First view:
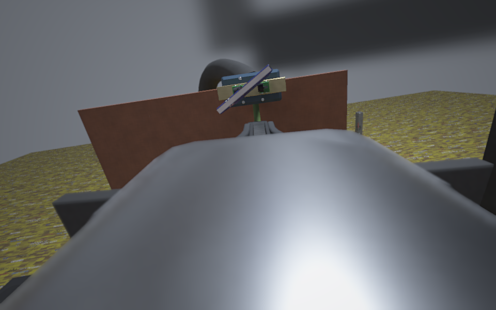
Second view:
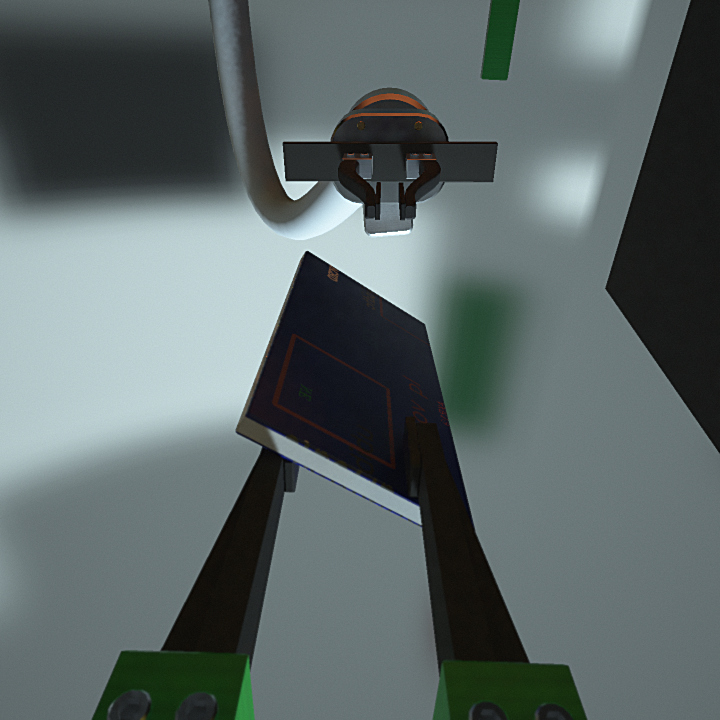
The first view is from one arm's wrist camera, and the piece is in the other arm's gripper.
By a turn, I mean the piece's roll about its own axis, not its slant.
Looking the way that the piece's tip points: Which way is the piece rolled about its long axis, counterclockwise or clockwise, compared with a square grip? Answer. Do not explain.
clockwise
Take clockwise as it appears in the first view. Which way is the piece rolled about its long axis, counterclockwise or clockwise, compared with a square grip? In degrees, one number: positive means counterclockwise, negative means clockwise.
+31.1
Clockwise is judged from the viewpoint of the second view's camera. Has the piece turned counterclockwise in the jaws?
no
